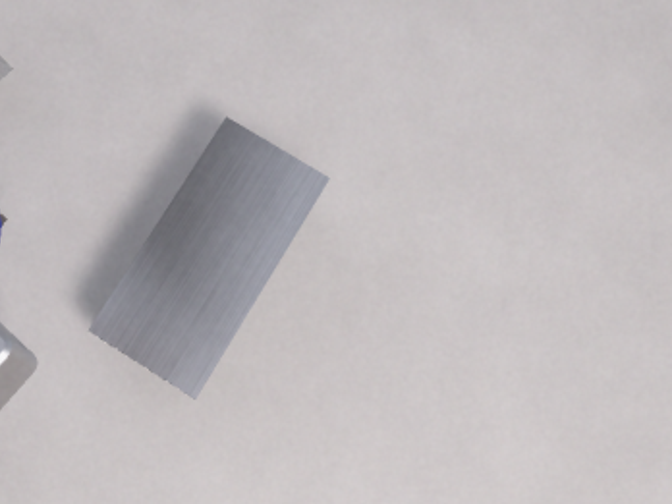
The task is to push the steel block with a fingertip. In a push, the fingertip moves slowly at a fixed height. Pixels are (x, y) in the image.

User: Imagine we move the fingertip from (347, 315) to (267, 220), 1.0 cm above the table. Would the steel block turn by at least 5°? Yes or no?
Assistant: Yes
